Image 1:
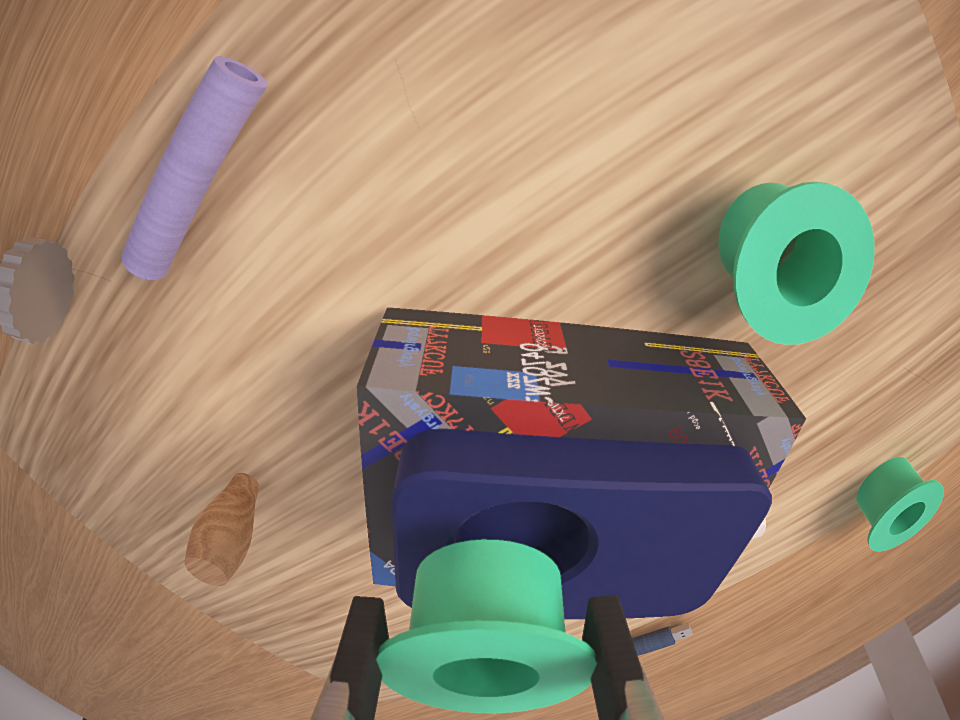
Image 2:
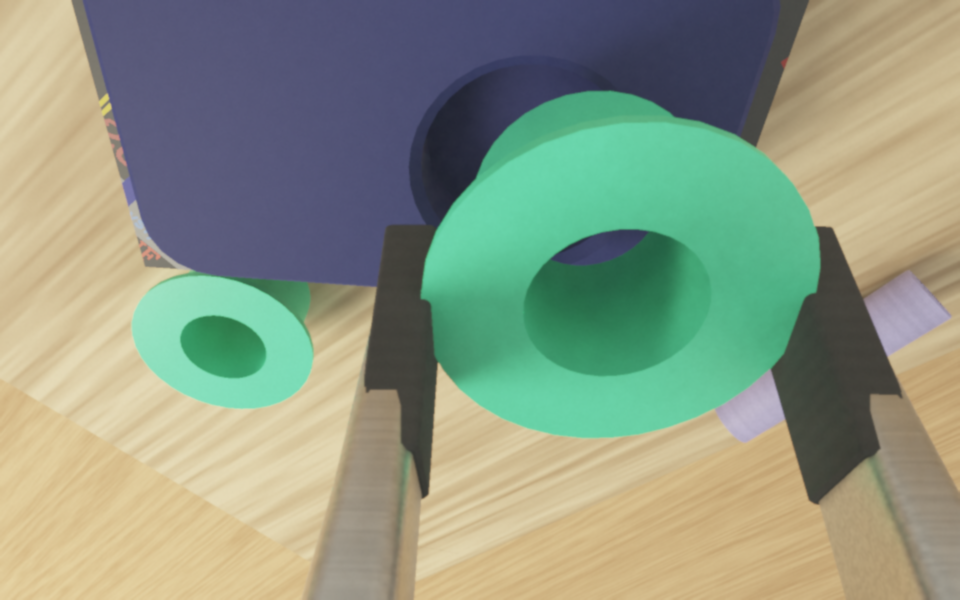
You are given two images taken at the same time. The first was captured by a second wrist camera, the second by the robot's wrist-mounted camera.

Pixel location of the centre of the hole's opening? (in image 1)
(522, 552)
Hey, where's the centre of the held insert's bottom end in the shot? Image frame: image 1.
(488, 583)
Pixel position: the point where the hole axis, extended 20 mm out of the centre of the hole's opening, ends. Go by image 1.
(526, 615)
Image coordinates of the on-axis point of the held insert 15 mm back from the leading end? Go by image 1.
(487, 633)
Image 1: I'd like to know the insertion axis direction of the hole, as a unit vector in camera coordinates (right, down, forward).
[0.01, -0.52, 0.85]
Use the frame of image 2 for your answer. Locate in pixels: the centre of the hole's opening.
(527, 176)
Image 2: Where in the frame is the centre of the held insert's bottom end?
(587, 204)
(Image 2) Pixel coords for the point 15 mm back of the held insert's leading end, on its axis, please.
(601, 255)
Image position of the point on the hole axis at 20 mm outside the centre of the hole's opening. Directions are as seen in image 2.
(533, 236)
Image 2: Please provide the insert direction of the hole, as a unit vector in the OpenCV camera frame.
[0.01, -0.61, 0.79]
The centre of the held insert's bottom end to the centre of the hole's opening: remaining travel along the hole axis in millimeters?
10 mm
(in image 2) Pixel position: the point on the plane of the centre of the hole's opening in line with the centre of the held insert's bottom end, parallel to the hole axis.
(580, 175)
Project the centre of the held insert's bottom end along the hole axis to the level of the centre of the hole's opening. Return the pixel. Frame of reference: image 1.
(488, 552)
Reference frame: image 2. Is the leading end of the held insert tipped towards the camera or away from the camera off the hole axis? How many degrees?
0°
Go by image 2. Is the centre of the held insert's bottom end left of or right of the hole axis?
Right
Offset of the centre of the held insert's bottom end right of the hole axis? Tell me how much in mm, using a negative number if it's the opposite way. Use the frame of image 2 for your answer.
9
